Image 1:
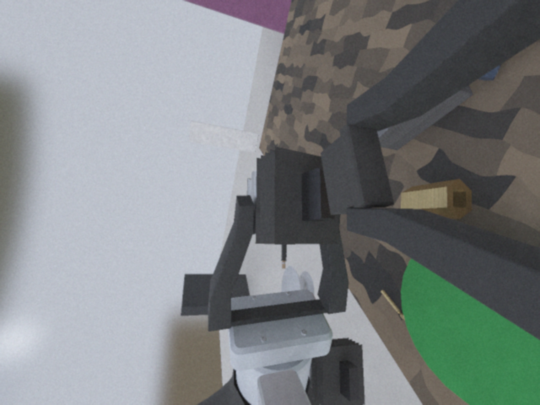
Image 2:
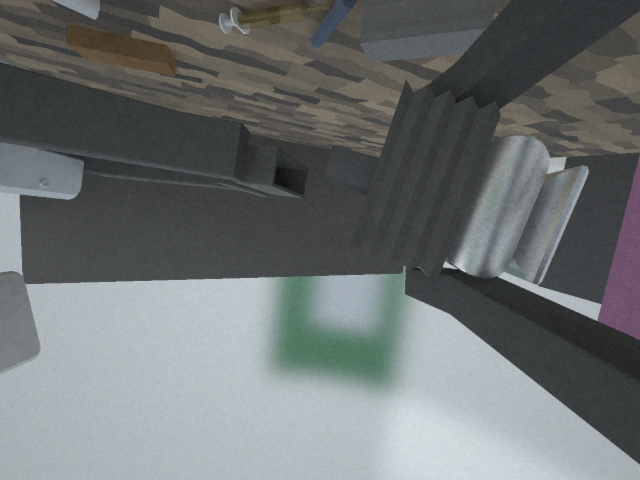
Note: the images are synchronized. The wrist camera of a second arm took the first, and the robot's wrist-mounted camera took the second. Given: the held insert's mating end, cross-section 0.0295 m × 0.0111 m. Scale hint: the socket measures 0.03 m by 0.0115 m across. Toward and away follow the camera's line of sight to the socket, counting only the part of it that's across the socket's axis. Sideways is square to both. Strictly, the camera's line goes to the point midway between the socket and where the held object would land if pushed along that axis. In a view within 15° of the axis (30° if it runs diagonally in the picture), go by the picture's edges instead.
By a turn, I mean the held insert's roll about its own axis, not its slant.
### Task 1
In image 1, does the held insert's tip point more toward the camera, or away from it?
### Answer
Toward
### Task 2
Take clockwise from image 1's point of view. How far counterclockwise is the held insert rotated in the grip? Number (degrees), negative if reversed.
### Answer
-4
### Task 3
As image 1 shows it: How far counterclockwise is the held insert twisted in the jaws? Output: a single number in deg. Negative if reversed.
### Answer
-4
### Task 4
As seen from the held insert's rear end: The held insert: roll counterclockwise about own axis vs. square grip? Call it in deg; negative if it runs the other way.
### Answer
4
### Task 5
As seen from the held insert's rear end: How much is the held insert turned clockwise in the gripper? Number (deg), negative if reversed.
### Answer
-4
